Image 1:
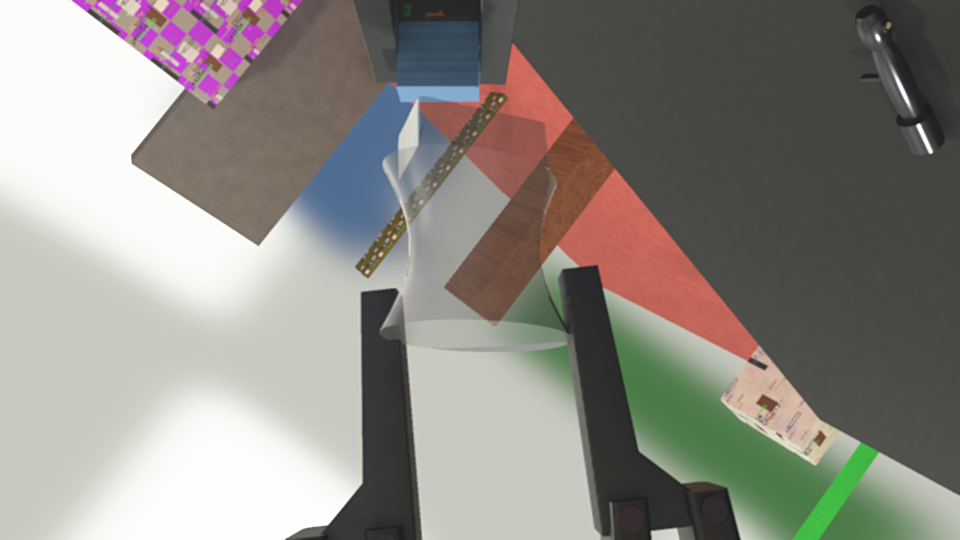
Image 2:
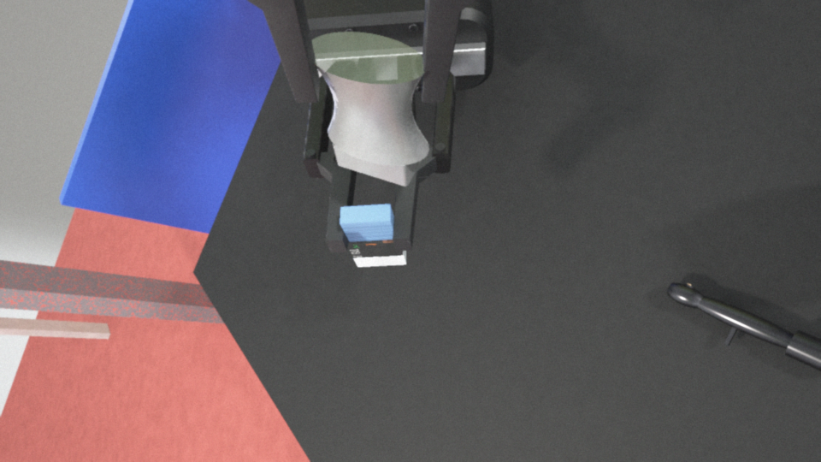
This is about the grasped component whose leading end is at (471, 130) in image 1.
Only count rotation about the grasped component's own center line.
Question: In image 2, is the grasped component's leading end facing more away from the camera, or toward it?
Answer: away

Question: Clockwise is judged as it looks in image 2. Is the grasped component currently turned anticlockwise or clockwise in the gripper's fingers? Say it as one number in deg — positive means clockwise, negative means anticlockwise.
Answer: 25
